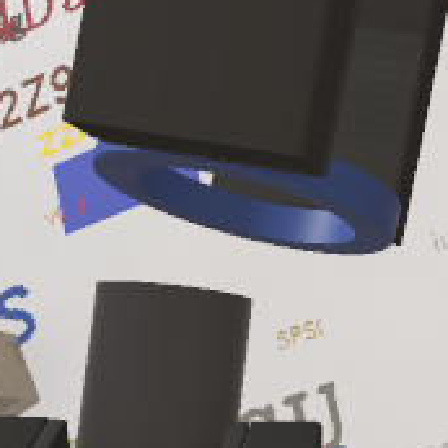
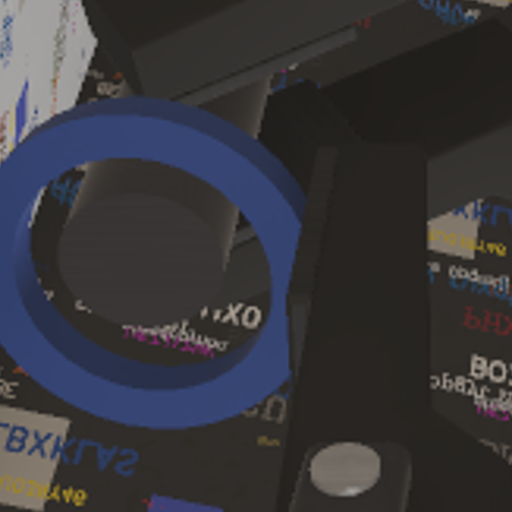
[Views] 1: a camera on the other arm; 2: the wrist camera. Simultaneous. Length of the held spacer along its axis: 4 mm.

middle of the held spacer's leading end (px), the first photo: [244, 208]
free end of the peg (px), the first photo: [175, 291]
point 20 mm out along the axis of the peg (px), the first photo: [196, 120]
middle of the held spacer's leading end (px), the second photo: [155, 254]
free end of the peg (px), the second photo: [141, 262]
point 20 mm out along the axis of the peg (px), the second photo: [99, 393]
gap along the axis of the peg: 9.6 mm
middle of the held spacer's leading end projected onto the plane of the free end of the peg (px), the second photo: [172, 197]
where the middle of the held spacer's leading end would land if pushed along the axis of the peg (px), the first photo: [234, 293]
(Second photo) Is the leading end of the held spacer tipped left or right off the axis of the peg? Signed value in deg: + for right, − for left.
8
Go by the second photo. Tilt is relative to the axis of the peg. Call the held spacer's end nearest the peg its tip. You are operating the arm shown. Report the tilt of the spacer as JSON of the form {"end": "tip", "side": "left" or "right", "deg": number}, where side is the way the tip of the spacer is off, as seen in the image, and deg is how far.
{"end": "tip", "side": "right", "deg": 8}
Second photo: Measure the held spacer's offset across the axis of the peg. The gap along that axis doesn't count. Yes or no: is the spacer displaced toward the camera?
Yes
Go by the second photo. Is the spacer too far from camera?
No
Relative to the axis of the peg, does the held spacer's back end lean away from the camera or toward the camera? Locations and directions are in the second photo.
toward
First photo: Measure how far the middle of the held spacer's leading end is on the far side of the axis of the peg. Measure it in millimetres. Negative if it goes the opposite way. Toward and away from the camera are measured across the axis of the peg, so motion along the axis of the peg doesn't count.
-6.4
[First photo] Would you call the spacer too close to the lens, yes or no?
Yes
